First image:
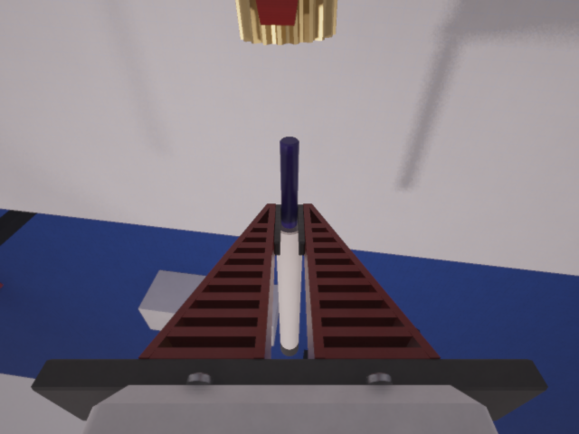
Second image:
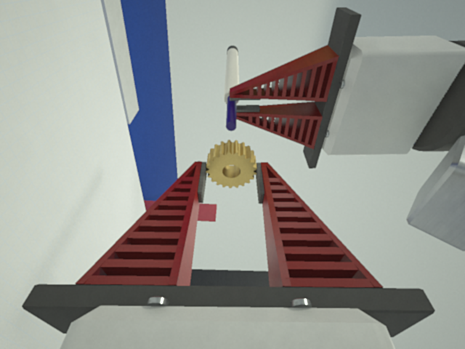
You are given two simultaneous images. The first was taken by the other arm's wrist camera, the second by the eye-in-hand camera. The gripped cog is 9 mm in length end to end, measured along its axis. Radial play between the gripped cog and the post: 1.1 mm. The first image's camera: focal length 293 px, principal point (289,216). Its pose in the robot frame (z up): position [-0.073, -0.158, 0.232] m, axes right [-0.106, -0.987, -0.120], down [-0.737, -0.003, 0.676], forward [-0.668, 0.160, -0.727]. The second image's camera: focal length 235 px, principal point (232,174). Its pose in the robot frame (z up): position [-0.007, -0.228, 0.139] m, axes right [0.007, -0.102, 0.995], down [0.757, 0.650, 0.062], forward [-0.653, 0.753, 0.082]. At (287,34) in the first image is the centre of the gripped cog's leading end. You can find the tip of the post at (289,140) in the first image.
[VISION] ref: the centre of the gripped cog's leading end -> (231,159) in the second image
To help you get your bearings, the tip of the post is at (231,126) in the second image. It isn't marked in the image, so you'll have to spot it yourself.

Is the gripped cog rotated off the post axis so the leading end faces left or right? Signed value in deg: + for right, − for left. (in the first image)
2
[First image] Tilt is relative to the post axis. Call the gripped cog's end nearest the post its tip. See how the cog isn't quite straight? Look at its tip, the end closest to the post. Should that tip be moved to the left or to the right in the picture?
Left
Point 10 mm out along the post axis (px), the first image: (289,108)
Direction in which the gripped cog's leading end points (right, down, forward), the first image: [0.04, 0.75, 0.66]
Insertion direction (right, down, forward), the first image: [0.00, 0.75, 0.66]
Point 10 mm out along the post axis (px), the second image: (231,136)
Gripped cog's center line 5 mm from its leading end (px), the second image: (231,166)
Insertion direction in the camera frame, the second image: [0.01, -0.68, 0.73]
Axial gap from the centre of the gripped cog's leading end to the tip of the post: 29 mm
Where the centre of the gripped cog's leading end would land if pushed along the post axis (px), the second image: (231,127)
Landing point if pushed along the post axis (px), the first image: (288,140)
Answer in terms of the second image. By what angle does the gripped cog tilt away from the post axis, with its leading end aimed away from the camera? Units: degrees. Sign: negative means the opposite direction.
-2
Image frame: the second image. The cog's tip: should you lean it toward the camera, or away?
away
